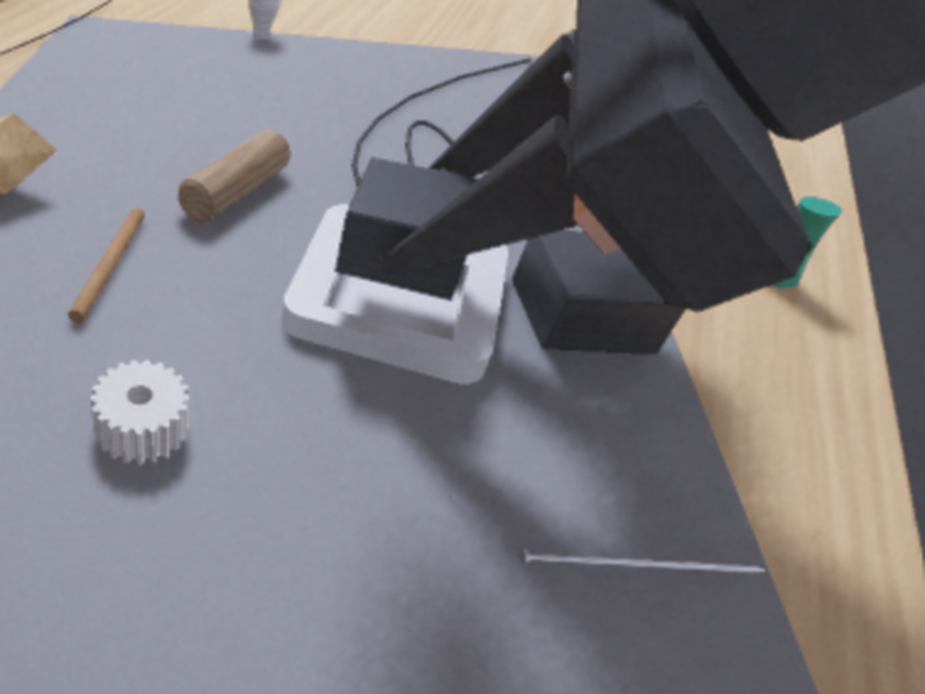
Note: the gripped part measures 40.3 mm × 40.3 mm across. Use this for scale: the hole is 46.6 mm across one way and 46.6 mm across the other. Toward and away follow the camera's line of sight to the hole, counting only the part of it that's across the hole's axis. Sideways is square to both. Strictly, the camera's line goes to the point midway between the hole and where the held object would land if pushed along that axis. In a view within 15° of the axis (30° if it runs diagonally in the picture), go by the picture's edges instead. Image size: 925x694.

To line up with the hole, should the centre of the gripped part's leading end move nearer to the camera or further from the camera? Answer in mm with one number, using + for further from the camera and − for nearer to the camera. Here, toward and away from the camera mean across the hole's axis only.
1.8

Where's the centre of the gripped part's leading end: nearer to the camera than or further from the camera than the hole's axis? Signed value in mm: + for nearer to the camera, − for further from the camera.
1.8

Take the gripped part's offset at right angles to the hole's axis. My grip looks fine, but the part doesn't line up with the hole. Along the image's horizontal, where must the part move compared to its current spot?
To the right of it.

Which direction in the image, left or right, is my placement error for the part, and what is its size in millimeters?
Left, 1.7 mm

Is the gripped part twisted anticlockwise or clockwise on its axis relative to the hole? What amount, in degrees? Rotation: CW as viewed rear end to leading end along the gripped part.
0.0°

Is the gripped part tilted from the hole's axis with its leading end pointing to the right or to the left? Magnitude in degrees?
0.0°
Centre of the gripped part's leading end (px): [401, 256]
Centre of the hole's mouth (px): [398, 285]
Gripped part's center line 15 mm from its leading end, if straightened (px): [410, 221]
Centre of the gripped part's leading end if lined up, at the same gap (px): [407, 254]
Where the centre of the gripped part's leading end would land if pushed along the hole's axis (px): [393, 286]
